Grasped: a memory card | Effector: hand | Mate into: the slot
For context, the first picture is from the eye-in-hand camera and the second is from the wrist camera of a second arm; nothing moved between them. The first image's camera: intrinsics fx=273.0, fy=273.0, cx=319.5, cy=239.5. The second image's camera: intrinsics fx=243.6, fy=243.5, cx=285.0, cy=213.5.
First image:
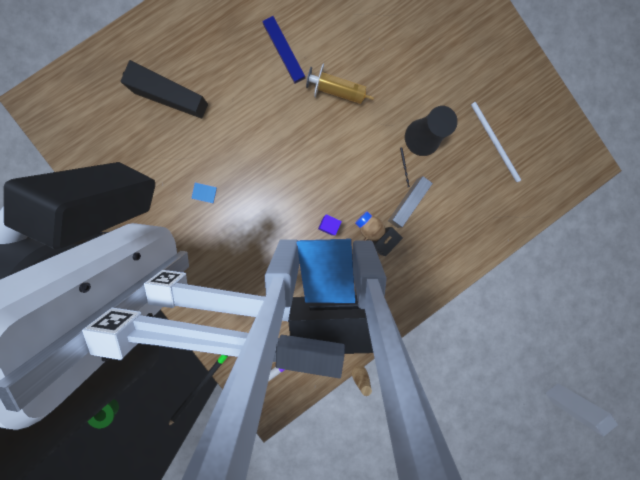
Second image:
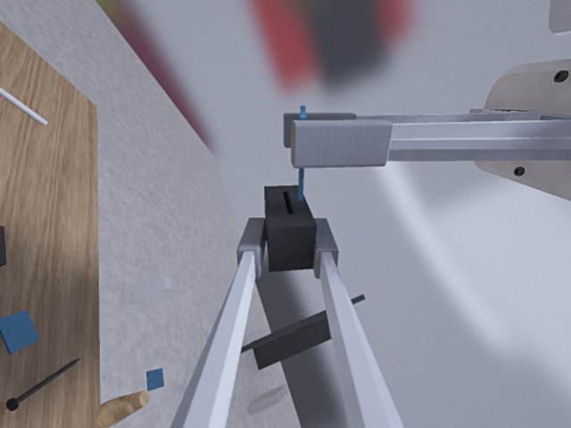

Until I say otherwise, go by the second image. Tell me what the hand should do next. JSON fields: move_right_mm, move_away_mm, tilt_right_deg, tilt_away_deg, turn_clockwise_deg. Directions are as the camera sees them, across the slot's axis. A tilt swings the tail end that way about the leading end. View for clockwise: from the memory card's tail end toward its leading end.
{"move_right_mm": -5.7, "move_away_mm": 1.1, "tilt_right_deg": 1, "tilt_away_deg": 4, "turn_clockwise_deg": -10}

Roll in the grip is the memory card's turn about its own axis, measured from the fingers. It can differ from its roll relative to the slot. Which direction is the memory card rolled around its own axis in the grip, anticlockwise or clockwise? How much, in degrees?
8.1° clockwise
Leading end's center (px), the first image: x=330, y=301
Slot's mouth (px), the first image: x=334, y=307
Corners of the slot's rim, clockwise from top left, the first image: x=310, y=306, x=357, y=305, x=358, y=308, x=310, y=309
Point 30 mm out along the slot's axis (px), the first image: x=332, y=254
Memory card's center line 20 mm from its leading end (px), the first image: x=326, y=264
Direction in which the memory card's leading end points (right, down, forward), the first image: [0.10, 0.92, 0.37]
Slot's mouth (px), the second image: x=287, y=201
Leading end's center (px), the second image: x=300, y=187
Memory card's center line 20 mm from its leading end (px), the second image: x=302, y=142
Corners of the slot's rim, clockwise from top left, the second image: x=282, y=190, x=287, y=190, x=294, y=213, x=288, y=213
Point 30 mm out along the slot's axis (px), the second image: x=289, y=135
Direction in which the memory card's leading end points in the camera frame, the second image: [0.01, 0.84, 0.54]
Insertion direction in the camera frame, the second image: [-0.01, 0.87, 0.49]
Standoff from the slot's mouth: 7.7 mm
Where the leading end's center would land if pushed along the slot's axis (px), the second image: x=299, y=202
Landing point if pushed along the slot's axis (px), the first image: x=330, y=314
